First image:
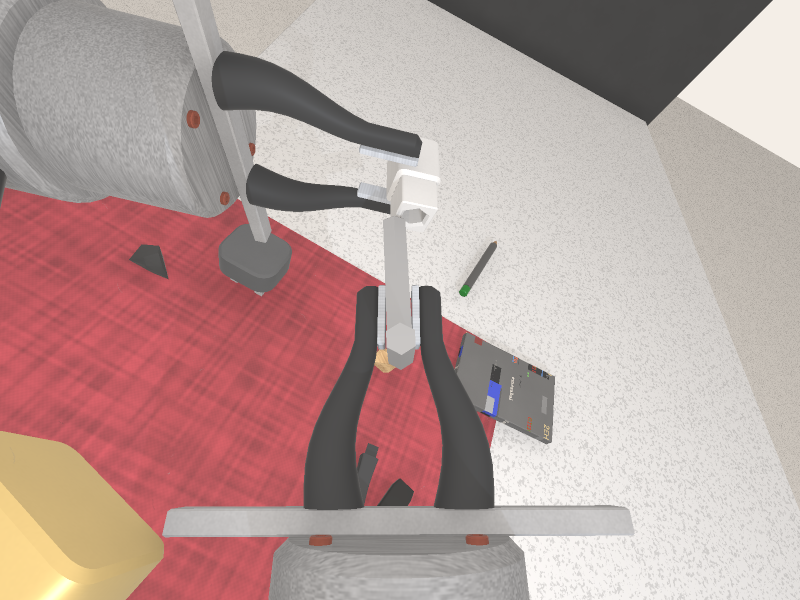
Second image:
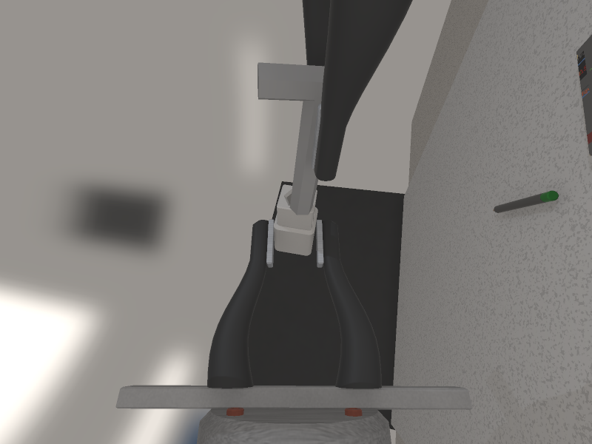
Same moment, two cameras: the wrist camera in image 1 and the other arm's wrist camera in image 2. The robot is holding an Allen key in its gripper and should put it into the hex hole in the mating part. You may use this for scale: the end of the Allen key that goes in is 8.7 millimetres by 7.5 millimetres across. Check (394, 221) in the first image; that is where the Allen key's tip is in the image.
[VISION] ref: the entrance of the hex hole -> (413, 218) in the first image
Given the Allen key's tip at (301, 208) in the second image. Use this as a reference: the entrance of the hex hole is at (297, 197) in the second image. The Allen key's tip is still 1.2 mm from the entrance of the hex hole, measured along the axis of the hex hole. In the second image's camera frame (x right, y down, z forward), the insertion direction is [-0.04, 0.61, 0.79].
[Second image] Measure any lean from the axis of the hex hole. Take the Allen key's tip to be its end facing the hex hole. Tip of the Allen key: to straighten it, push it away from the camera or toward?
Away
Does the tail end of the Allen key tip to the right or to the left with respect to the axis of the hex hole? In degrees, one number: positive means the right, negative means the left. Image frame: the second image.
3
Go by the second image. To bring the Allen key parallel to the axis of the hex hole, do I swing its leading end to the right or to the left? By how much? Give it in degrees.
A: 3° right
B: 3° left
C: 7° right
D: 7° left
A
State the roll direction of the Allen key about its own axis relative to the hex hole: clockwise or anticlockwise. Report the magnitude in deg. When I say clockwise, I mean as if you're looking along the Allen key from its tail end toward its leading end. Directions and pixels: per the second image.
18° anticlockwise
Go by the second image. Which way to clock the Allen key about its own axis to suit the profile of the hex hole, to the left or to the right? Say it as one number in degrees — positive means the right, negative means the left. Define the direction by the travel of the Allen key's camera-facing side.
-18
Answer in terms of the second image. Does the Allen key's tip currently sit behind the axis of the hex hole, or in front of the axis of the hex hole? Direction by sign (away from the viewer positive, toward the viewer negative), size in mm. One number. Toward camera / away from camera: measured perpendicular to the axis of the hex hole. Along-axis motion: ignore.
-6.5
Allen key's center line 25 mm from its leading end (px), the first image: (397, 288)
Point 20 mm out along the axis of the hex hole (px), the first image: (414, 268)
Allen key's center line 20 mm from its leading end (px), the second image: (308, 166)
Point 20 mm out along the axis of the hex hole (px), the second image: (300, 157)
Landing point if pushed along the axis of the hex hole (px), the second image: (300, 210)
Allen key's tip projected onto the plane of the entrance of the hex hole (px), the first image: (394, 219)
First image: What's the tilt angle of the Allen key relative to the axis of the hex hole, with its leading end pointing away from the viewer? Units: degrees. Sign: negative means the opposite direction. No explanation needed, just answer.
-4
